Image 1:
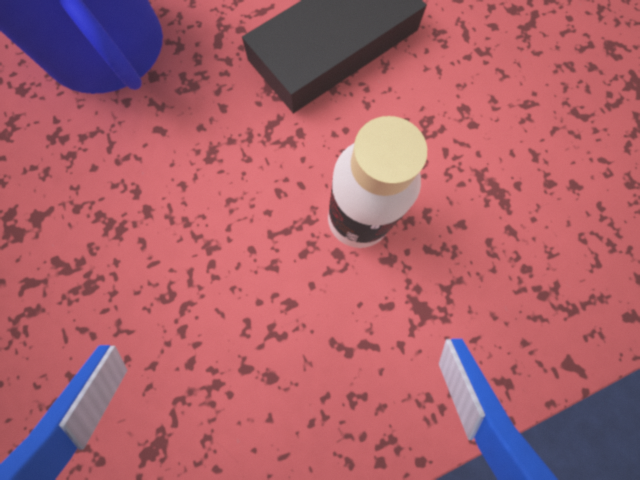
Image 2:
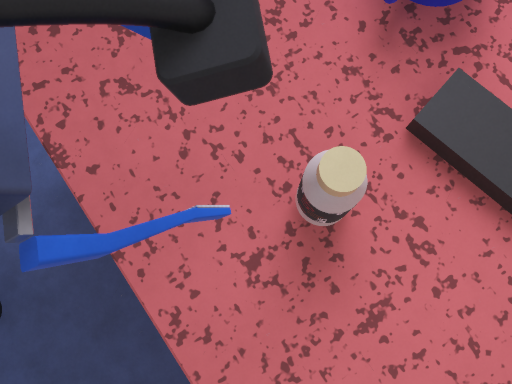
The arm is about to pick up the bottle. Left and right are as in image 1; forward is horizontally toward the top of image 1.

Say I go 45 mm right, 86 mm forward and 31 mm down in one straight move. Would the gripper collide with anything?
No.
